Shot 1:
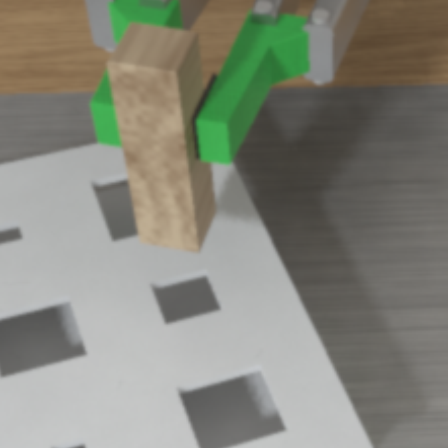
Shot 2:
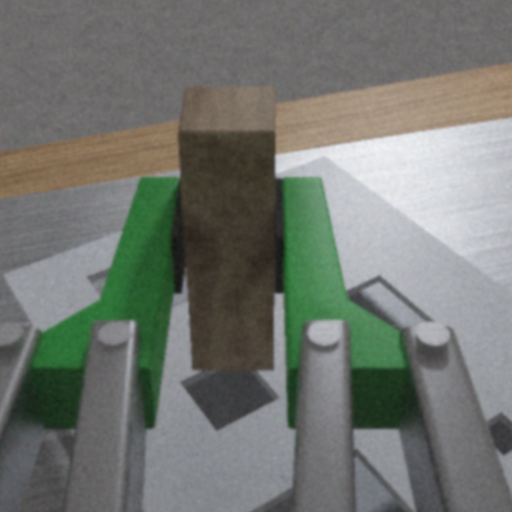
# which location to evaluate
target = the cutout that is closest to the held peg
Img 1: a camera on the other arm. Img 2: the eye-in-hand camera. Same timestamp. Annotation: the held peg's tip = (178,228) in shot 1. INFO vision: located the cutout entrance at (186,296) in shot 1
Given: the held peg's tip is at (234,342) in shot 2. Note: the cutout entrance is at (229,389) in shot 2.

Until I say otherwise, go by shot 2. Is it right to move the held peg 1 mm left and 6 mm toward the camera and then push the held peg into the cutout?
No. That move goes the wrong way. Turn the held peg 33.5° counterclockwise, as seen from its upper end. Move the held peg 1 mm left and 6 mm away from the camera. Then push it straight in.
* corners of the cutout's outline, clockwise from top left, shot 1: (149,283), (205,269), (223,309), (165,324)
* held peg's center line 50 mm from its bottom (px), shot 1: (156,68)
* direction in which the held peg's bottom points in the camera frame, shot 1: [-0.03, 0.59, 0.81]
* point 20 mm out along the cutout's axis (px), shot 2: (227,323)
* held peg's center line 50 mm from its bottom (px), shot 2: (229,135)
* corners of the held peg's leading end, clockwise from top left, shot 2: (199,316), (271,316), (271,370), (194,370)
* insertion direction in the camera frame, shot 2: [0.00, 0.86, 0.51]
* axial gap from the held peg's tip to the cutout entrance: 20 mm
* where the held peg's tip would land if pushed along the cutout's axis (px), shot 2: (236,409)
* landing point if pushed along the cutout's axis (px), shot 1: (186,280)
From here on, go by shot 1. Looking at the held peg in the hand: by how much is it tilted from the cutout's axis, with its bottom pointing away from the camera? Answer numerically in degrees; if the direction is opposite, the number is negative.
0.0
